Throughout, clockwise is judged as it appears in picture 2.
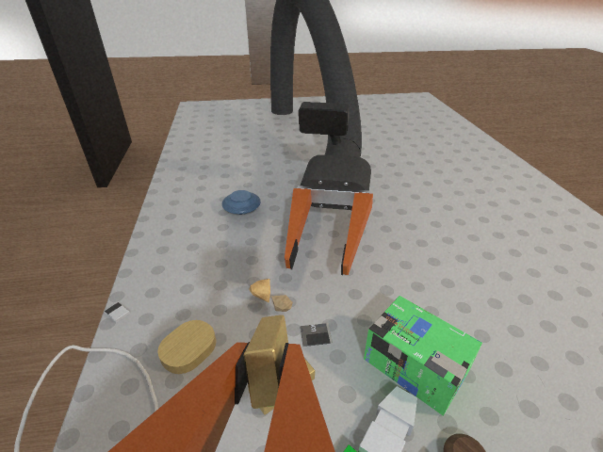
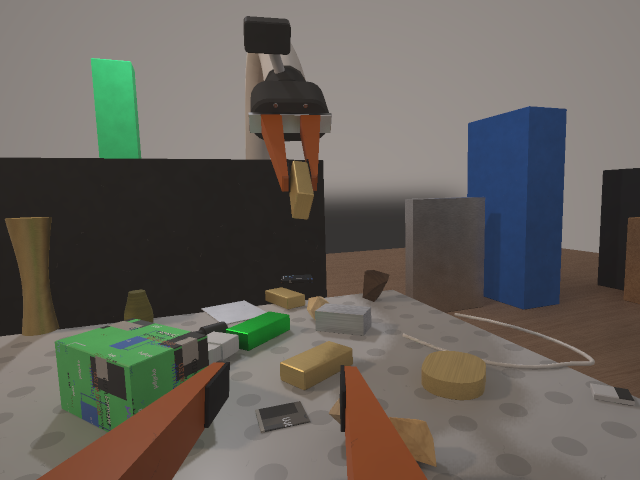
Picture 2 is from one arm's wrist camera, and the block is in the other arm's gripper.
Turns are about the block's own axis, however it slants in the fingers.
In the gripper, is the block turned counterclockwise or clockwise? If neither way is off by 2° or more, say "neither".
clockwise

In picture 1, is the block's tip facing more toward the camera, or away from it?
away
